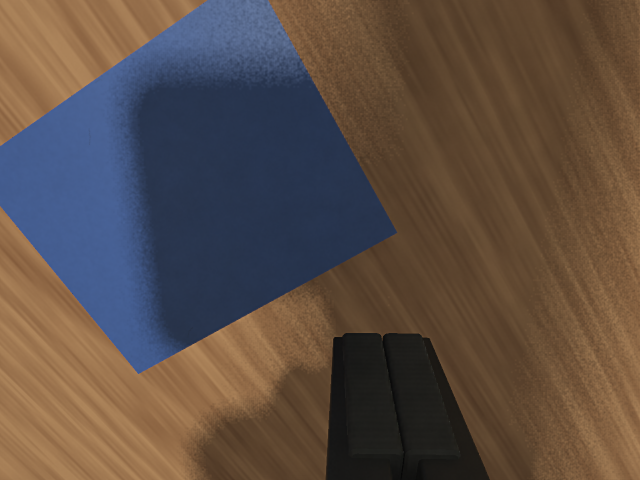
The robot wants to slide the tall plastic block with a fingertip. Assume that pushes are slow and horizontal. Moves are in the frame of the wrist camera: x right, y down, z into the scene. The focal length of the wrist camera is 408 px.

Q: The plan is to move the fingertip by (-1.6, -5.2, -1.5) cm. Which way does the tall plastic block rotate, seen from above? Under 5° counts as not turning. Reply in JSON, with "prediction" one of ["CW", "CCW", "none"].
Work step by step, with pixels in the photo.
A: The push goes from (379, 360) to (305, 110).
In the photo, it goes mostly up.
The center of mass is at (236, 170).
The push's line passes right of the center of mass.
Pushing up, right of the center of mass, turns it counterclockwise.
Answer: {"prediction": "CCW"}
